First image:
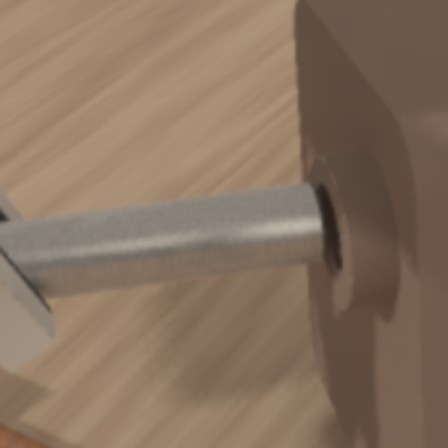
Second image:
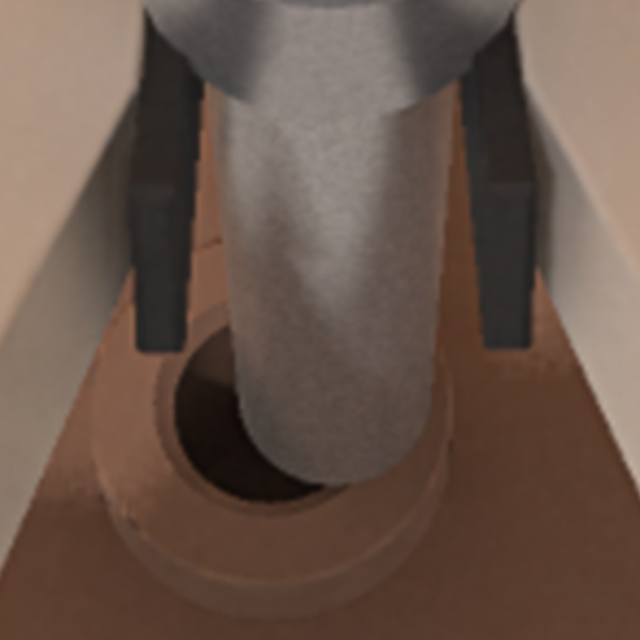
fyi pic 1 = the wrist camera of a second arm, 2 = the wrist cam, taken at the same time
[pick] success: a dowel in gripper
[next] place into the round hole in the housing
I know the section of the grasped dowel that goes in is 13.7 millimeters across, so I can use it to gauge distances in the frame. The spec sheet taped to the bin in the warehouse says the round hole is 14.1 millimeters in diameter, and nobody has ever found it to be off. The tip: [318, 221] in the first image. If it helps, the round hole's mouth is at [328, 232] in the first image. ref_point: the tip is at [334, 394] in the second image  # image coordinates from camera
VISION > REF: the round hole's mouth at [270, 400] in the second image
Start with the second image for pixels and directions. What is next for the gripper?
Move the dowel 5 mm to the left. Then slide it straight in.
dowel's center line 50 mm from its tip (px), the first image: [29, 260]
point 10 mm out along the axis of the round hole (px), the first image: [270, 240]
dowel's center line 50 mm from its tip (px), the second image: [331, 72]
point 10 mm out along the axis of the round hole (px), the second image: [266, 349]
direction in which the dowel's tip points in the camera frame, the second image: [0.01, 0.56, 0.83]
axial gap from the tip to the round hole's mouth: 1 mm
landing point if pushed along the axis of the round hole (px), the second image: [334, 397]
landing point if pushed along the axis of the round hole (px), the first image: [321, 221]
